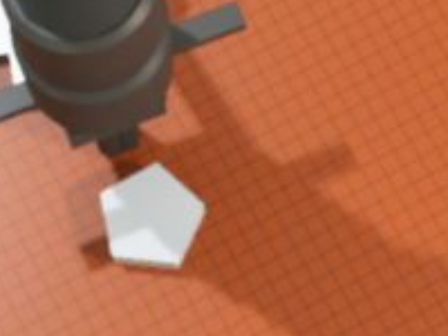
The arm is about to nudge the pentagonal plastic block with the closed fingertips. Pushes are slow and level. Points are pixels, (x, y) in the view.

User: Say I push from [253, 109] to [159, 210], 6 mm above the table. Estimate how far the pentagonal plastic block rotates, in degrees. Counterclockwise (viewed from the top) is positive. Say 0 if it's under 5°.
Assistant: 0
